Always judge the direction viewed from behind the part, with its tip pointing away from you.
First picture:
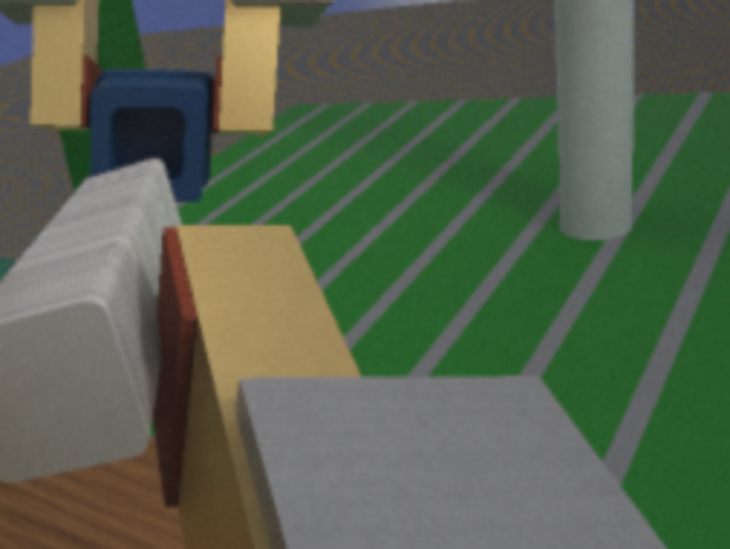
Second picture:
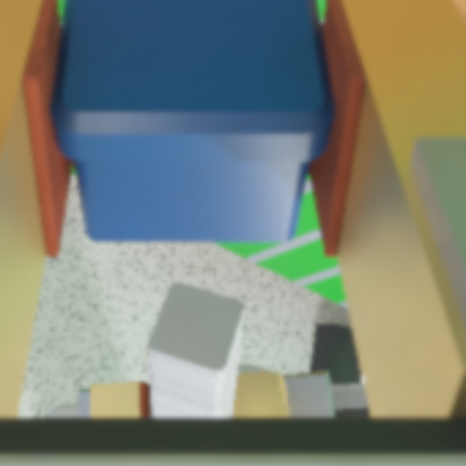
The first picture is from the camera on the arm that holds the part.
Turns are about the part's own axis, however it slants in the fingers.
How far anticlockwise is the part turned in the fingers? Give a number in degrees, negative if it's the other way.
18

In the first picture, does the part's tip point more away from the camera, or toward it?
Away

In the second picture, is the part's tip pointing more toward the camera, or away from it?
Toward
